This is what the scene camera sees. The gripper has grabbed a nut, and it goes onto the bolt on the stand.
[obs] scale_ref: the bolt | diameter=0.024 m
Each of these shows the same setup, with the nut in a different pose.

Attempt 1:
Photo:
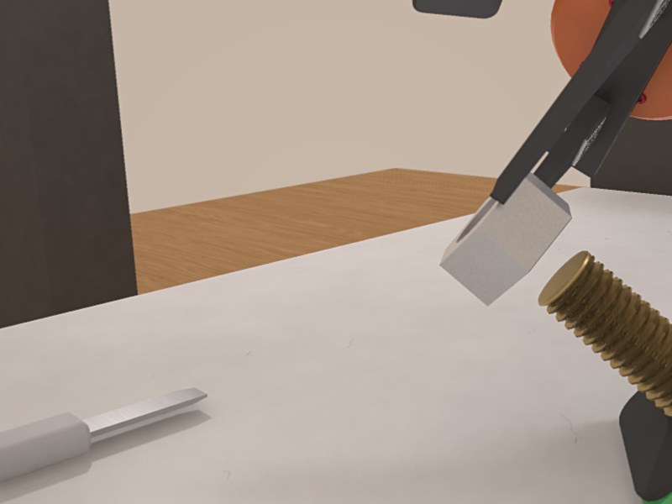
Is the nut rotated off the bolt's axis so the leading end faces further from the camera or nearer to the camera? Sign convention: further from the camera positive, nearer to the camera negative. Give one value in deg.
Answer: 0
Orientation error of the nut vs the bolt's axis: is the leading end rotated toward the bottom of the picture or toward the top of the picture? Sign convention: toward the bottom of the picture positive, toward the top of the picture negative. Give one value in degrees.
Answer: 0
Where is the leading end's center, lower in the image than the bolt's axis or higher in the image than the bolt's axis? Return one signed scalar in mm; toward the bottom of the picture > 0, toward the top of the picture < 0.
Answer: +1
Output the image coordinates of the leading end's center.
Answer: [529, 254]
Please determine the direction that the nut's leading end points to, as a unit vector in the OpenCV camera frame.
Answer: [0.76, 0.65, -0.01]

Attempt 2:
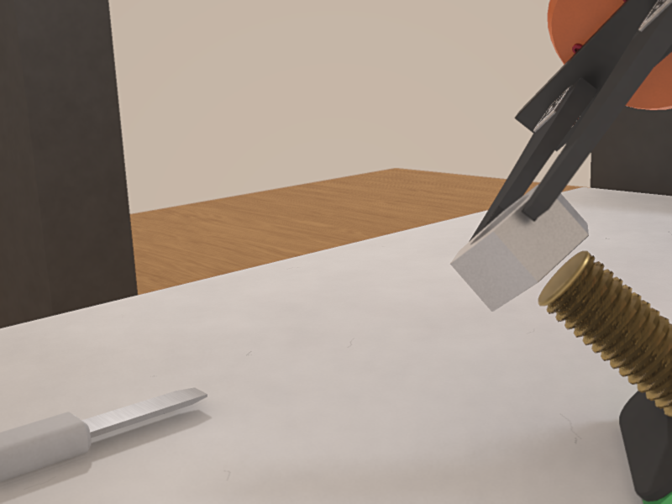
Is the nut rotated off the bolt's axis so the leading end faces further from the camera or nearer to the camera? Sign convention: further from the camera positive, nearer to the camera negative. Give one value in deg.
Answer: -2
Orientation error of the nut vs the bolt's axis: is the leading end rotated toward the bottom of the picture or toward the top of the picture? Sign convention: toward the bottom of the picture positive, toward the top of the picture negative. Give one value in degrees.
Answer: +8
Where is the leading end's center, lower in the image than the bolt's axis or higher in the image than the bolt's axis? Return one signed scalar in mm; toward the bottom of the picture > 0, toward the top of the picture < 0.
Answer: +2
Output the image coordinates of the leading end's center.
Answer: [541, 267]
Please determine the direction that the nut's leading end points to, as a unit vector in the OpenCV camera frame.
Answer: [0.66, 0.75, -0.03]

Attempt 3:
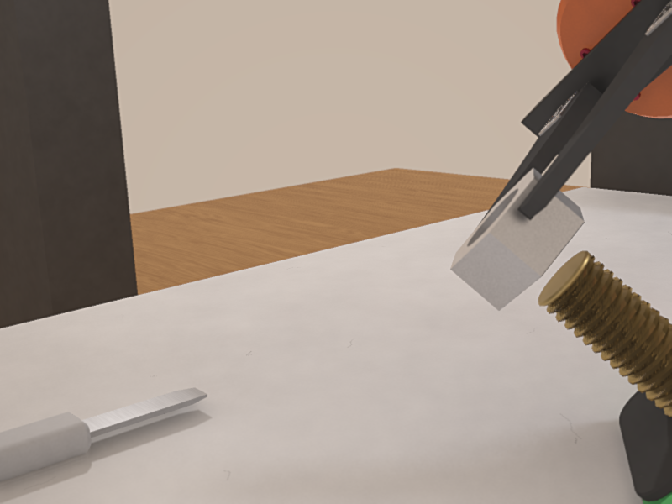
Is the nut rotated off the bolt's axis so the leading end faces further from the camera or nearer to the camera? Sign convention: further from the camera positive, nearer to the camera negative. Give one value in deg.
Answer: 0
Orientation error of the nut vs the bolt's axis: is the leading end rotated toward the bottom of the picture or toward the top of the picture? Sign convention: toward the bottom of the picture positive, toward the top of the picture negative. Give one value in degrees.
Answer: 0
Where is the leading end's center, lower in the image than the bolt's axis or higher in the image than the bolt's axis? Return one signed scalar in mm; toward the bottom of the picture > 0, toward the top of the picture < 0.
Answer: 0
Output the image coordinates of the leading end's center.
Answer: [540, 259]
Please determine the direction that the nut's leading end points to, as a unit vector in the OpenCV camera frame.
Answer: [0.76, 0.65, -0.01]

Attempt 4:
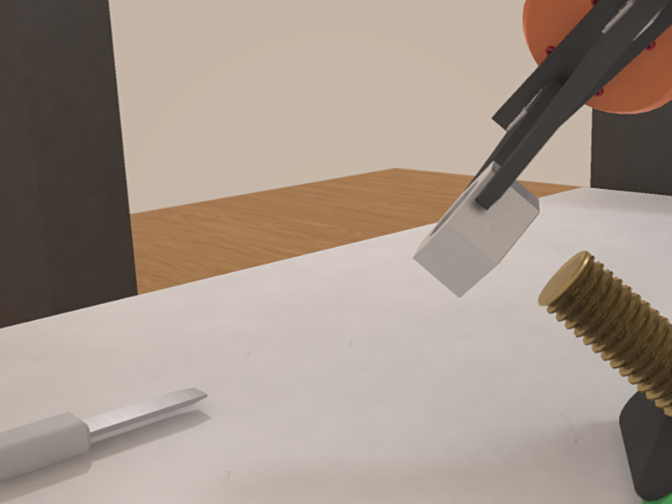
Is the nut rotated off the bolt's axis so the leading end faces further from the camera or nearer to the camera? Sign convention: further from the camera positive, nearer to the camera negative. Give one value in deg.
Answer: 0
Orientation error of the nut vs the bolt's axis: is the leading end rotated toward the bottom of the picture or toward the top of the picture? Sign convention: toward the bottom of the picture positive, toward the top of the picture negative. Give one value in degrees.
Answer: 0
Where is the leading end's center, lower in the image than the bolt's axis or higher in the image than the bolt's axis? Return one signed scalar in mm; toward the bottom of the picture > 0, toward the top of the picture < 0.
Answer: +6
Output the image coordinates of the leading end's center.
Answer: [500, 248]
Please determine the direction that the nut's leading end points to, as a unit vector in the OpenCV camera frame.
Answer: [0.76, 0.65, -0.01]

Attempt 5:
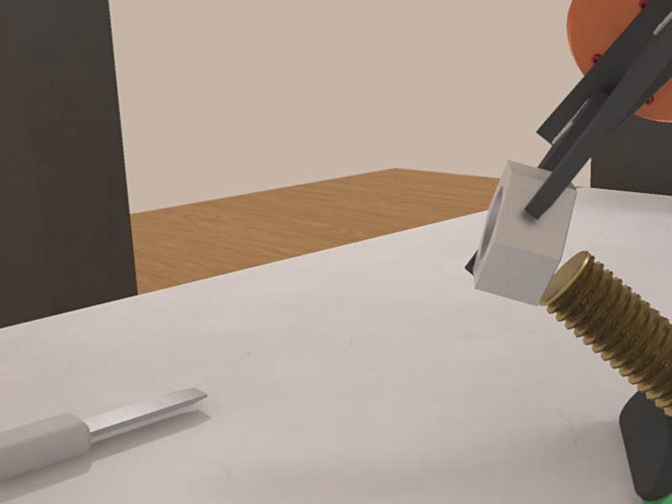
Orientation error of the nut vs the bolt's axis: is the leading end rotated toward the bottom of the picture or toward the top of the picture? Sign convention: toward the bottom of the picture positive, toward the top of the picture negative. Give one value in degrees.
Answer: -25
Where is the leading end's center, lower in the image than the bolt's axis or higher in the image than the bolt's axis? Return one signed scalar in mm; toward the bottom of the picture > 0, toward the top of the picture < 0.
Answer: -7
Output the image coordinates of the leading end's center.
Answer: [553, 240]
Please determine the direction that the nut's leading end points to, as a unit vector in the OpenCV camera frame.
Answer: [0.96, 0.27, -0.06]

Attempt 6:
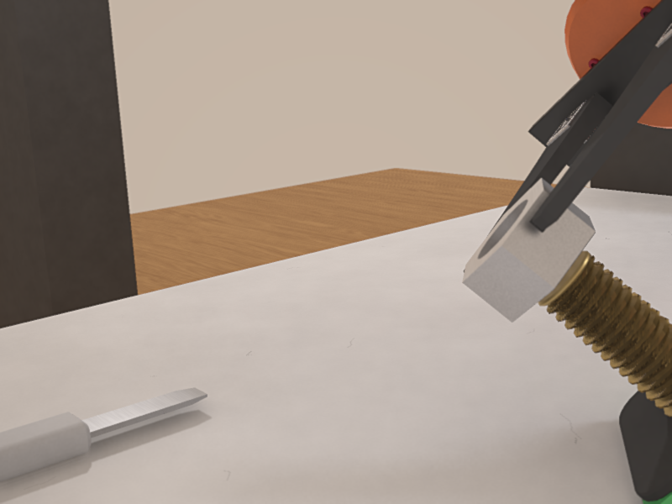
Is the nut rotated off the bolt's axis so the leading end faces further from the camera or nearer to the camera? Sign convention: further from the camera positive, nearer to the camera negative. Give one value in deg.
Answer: +1
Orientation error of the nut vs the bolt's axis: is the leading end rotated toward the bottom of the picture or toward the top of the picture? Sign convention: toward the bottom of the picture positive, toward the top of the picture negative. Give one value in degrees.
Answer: -2
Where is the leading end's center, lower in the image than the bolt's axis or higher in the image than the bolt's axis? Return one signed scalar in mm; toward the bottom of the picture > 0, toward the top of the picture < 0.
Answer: 0
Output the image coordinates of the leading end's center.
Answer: [551, 269]
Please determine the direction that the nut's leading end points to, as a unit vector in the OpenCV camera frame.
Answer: [0.78, 0.63, 0.00]

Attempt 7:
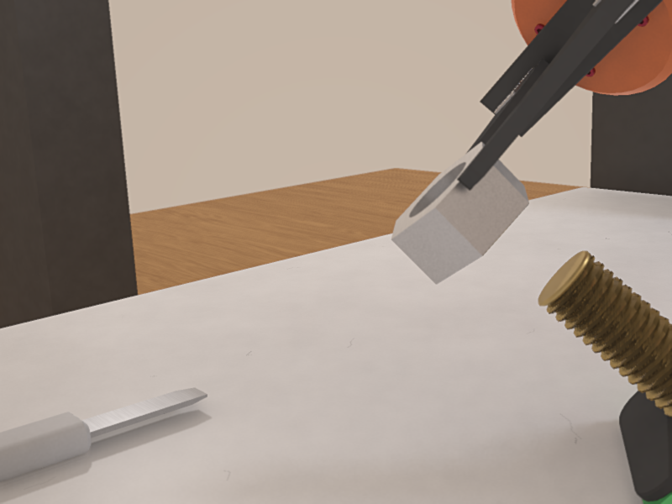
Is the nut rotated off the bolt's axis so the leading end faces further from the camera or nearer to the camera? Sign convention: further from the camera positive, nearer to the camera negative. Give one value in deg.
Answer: +7
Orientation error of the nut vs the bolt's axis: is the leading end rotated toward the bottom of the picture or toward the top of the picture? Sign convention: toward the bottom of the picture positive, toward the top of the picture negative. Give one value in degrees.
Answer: +5
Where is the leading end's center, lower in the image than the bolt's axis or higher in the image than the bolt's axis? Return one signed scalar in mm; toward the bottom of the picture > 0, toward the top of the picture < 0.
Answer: +6
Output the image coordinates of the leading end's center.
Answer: [481, 234]
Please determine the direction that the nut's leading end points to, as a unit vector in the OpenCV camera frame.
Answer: [0.71, 0.70, 0.12]

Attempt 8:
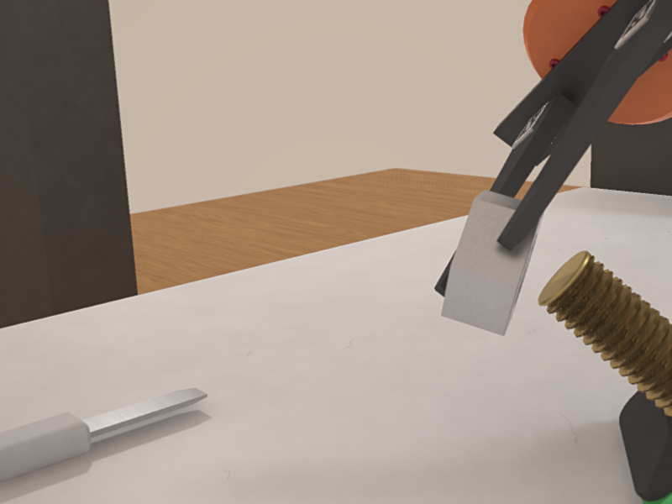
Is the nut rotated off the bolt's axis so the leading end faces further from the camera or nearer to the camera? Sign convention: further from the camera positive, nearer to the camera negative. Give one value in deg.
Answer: -11
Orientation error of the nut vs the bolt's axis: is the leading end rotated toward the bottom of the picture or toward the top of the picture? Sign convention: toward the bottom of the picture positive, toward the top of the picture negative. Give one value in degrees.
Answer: -24
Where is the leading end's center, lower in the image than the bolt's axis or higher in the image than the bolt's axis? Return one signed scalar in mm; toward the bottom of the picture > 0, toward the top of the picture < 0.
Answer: +6
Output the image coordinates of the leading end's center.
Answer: [525, 270]
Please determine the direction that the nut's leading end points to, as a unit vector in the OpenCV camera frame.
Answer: [0.93, 0.29, -0.24]
